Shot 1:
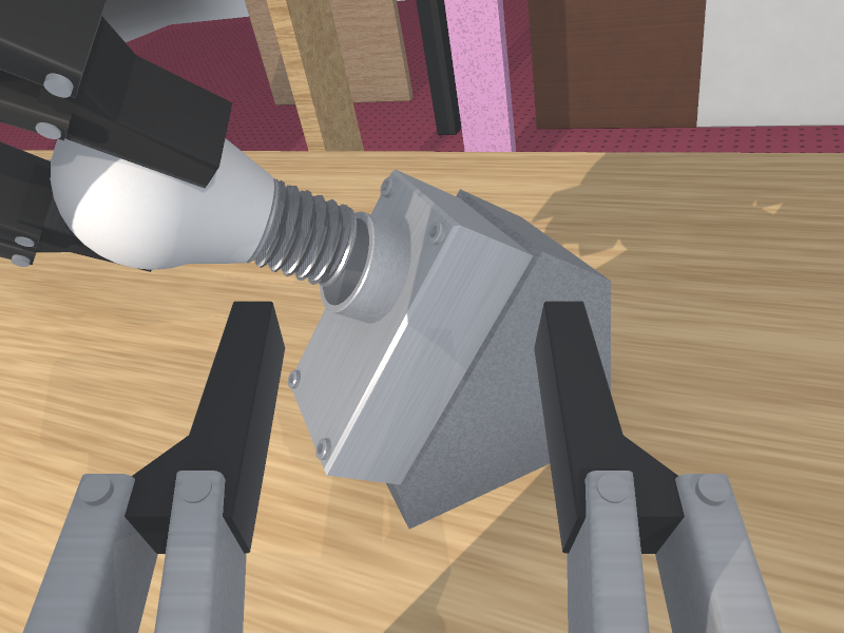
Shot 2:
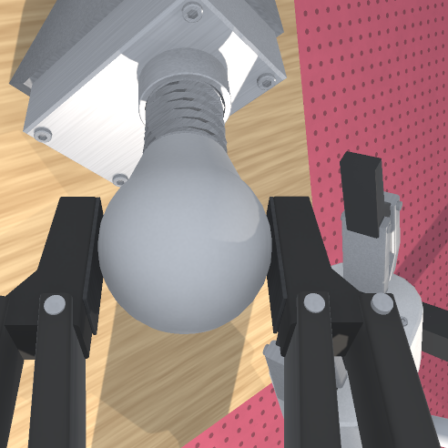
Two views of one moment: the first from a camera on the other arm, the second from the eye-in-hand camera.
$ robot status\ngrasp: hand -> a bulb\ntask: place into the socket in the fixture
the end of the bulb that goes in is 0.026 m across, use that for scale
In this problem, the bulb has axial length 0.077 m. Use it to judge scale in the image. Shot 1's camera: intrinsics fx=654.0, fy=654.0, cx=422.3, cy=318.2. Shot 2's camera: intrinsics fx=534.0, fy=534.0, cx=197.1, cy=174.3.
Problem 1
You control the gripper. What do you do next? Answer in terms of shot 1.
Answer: Tilt the bulb's rear end 3° toward the camera, pivoting on its leading end. Shift the bulb 3.3 mm down in the image and 2.2 mm toward the camera. Then guide it straight in.
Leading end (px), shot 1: [338, 247]
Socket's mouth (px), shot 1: [344, 261]
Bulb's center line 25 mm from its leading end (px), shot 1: [258, 220]
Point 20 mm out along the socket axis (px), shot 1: [283, 240]
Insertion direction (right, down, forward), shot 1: [0.80, 0.24, 0.54]
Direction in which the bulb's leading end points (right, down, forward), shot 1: [0.83, 0.26, 0.50]
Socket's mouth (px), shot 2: [185, 110]
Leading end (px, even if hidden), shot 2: [185, 106]
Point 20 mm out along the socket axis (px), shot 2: [188, 153]
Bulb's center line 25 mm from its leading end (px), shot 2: [185, 161]
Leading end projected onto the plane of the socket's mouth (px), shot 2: [184, 101]
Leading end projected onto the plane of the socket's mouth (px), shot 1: [345, 250]
